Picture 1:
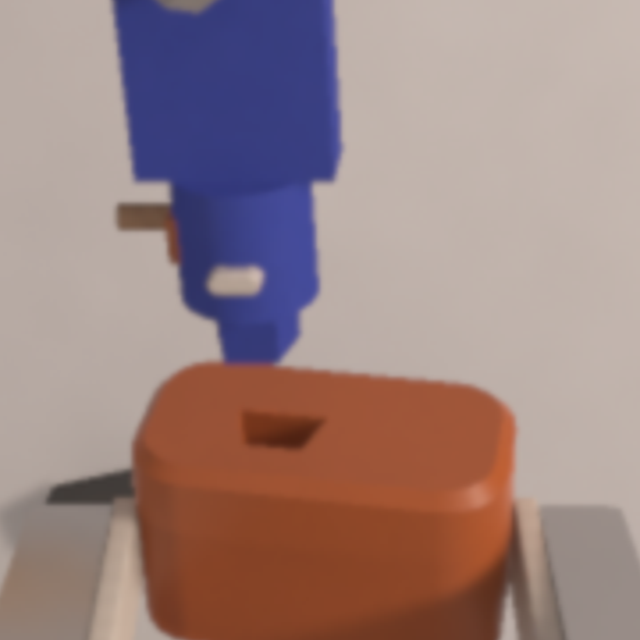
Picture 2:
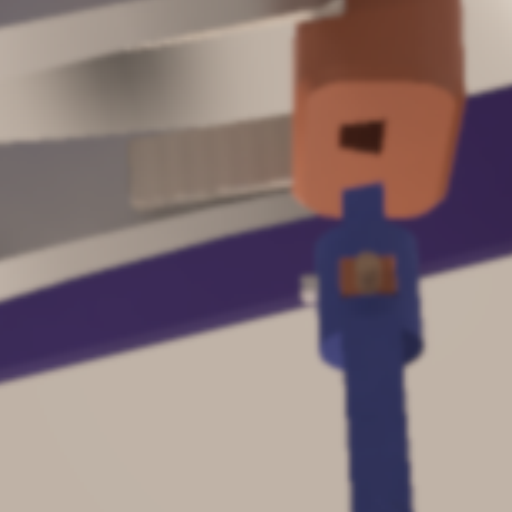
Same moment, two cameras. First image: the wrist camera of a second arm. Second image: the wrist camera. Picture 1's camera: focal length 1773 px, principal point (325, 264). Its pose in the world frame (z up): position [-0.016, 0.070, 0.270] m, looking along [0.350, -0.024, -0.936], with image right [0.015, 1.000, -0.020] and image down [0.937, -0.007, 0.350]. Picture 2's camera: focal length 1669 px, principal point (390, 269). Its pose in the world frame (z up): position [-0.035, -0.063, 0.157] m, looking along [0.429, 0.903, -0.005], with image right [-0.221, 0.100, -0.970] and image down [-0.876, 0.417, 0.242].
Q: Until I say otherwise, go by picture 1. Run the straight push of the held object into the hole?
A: No. Swing the held object's back end 3° toward the camera, pivoting on its leading end. Turn it 4° clockwise, as seen from its back end. Move the held object 1.3 mm right. Then guide it straight in.
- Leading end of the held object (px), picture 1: (255, 350)
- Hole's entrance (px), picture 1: (277, 429)
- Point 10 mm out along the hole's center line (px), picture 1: (273, 312)
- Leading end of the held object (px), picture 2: (362, 198)
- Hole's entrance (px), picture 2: (361, 137)
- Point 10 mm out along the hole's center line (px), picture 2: (363, 240)
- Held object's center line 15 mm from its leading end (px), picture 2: (372, 359)
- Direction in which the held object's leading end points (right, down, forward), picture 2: [-0.06, -0.89, 0.46]
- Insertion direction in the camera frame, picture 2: [-0.02, -0.91, 0.42]
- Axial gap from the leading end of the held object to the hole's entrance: 6.7 mm
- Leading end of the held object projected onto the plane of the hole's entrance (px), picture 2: (361, 129)
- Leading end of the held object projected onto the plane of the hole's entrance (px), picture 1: (259, 428)
